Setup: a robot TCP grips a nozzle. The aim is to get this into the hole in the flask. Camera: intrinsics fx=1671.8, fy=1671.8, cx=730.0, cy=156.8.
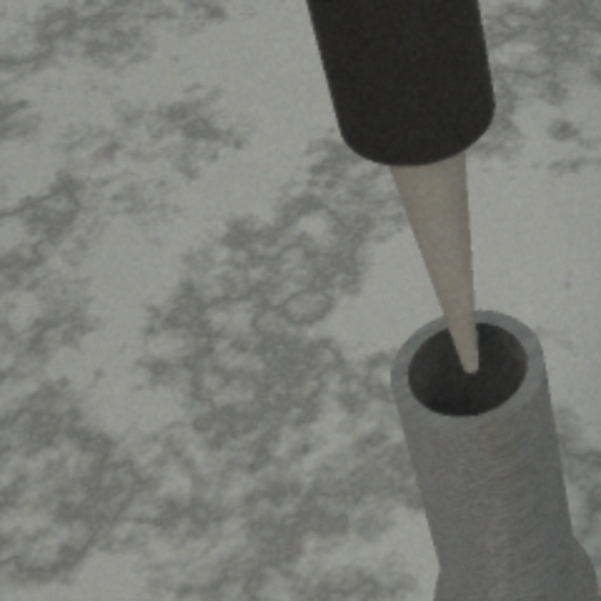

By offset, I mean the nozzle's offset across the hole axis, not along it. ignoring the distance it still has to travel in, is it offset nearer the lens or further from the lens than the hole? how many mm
nearer the lens, 1 mm
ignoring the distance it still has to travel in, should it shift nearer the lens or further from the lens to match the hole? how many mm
further from the lens, 1 mm
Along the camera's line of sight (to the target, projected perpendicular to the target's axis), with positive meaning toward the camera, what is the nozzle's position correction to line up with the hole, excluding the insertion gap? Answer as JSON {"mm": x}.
{"mm": -1}
